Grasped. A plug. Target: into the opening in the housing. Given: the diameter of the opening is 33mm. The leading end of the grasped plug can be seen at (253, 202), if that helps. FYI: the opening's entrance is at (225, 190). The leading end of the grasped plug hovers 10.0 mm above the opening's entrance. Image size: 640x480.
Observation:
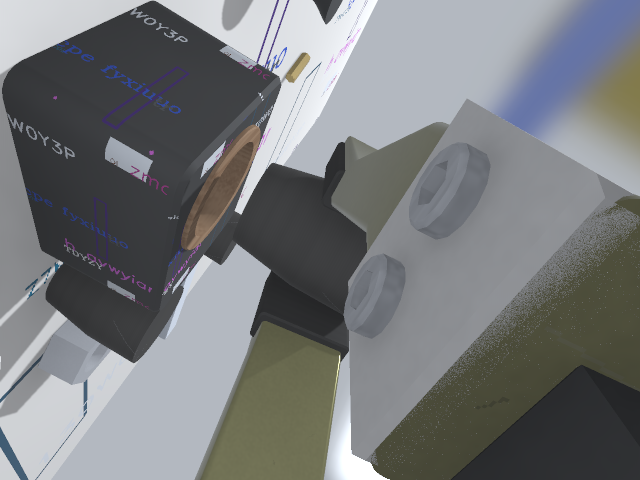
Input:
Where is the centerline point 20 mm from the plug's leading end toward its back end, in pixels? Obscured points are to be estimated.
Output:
(316, 234)

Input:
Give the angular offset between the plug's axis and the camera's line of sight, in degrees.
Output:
84

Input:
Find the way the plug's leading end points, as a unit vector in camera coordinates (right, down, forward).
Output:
[-0.89, -0.46, -0.08]

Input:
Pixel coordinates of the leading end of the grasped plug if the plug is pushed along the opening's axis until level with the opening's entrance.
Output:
(222, 183)

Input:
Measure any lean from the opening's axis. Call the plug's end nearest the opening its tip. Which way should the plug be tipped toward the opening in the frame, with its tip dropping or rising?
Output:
rising

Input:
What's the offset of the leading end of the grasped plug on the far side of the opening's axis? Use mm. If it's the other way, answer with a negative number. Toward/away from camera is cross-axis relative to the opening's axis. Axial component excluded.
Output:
-9

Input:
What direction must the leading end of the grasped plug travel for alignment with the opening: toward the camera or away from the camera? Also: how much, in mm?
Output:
9 mm away

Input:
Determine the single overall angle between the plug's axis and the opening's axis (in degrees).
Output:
3
